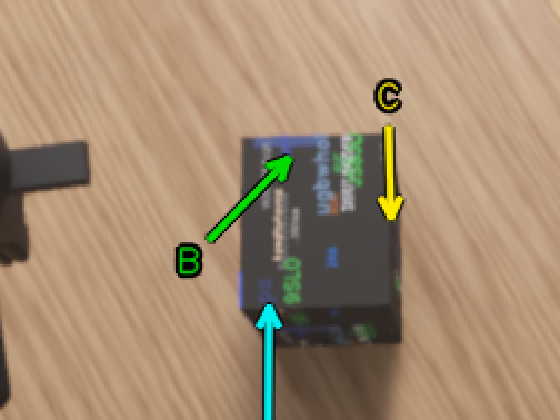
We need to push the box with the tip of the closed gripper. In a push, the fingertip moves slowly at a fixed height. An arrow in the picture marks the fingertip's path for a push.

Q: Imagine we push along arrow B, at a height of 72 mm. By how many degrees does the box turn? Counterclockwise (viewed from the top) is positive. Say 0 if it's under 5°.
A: -29
